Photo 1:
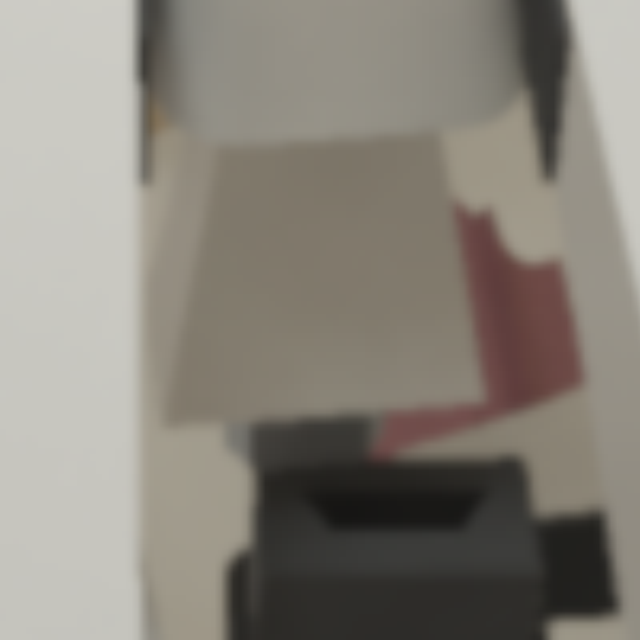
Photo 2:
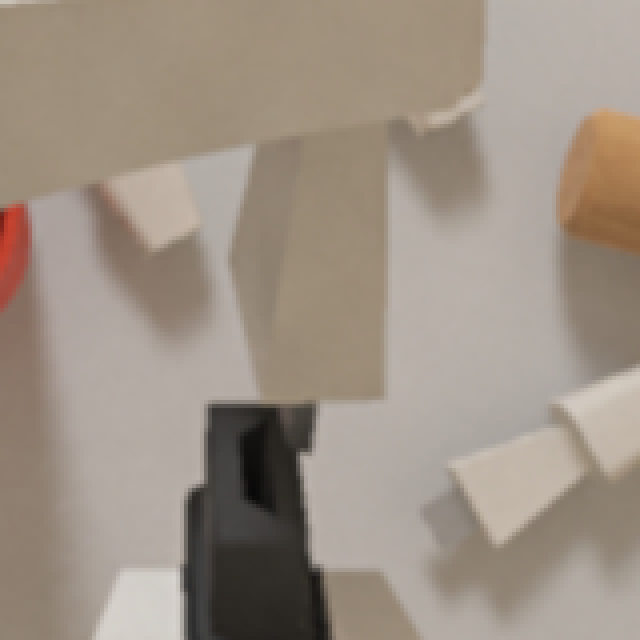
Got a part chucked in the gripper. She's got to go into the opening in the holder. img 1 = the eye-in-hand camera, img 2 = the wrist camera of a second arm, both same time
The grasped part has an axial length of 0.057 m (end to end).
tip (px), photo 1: (306, 454)
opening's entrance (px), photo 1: (395, 510)
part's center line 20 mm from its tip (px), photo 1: (316, 210)
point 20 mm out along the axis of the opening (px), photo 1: (413, 276)
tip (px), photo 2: (291, 418)
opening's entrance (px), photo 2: (256, 466)
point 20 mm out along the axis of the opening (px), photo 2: (268, 258)
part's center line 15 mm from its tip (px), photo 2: (309, 267)
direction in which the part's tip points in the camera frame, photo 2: [-0.03, 0.82, 0.58]
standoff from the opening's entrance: 0.7 mm
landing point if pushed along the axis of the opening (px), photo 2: (290, 424)
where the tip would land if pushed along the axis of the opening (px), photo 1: (306, 461)
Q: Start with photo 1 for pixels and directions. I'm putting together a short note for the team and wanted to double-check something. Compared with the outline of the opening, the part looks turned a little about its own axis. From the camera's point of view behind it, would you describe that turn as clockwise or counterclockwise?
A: Counterclockwise
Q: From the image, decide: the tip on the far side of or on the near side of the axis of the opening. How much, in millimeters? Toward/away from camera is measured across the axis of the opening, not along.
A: 2.4 mm to the far side
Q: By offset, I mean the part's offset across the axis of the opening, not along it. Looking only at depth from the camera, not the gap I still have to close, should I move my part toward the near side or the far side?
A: Toward the near side.
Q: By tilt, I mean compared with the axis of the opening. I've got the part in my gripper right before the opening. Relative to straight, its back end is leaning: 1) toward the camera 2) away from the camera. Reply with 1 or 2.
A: 2
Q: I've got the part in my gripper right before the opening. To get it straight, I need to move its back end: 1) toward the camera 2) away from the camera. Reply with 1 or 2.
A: 1
